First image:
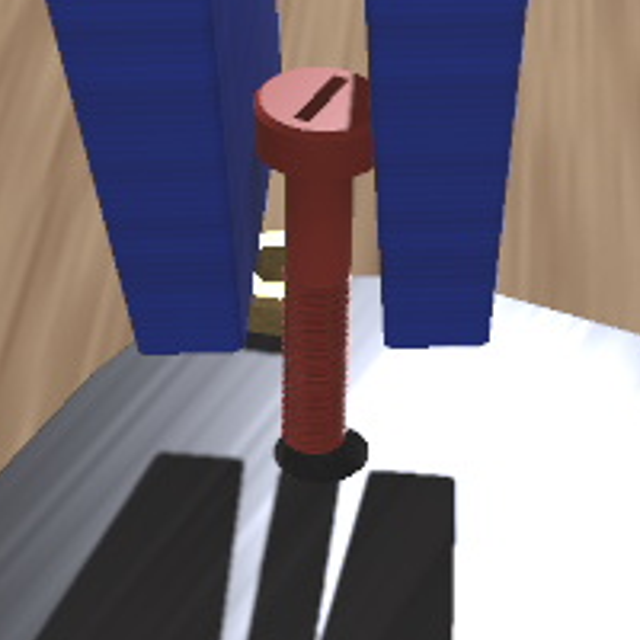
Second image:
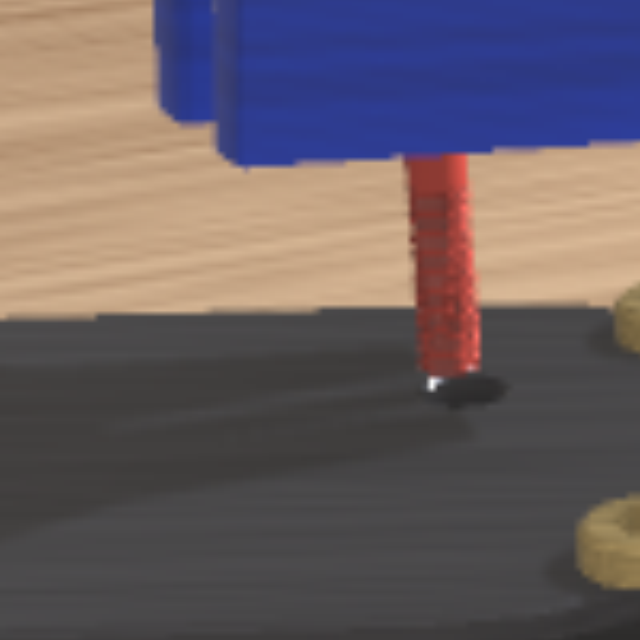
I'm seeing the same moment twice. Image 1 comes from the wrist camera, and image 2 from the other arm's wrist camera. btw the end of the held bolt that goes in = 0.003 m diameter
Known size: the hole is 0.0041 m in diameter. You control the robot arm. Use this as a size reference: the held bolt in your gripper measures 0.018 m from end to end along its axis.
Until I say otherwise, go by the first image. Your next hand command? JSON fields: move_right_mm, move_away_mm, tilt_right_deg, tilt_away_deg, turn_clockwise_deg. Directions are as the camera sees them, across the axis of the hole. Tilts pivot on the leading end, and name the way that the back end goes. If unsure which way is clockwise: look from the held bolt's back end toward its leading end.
{"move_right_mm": 0.4, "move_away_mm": 0.4, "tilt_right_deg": -1, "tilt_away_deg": 0, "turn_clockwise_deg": 0}
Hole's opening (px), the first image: [321, 451]
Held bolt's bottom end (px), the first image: [314, 435]
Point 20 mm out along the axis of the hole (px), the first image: [325, 81]
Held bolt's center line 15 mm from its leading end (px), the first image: [320, 161]
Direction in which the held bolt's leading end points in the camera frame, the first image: [-0.09, 0.80, 0.59]
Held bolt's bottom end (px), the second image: [451, 365]
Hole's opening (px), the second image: [463, 391]
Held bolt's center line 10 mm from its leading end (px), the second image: [436, 169]
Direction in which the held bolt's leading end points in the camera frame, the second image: [-0.02, 0.92, 0.39]
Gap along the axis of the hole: 1.3 mm
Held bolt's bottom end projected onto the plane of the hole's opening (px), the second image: [453, 390]
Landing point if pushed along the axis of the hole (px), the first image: [313, 457]
